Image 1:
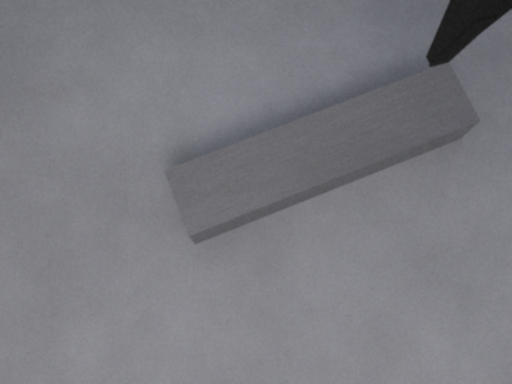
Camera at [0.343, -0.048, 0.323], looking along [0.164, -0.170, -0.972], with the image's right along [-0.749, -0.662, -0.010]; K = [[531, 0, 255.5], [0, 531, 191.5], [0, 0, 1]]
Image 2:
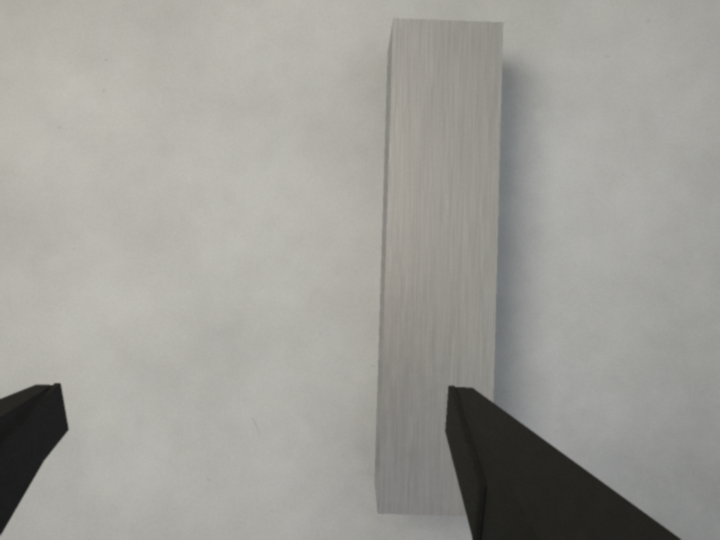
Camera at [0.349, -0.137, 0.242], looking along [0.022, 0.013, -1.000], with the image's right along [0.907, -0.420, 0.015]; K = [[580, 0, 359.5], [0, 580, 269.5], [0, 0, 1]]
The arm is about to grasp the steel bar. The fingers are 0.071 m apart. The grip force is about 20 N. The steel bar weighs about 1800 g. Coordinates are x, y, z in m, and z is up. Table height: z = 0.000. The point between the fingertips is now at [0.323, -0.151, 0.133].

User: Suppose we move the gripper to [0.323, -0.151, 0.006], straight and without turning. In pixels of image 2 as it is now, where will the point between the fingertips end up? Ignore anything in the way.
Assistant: [307, 339]

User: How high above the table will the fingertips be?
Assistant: 0.006 m

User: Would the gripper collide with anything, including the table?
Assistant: Yes

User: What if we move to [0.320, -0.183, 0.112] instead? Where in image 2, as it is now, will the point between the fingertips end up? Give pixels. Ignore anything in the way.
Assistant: [319, 524]

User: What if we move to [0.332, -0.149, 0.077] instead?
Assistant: [316, 346]

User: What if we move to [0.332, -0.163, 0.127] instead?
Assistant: [329, 437]

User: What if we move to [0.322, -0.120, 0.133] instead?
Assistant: [184, 260]
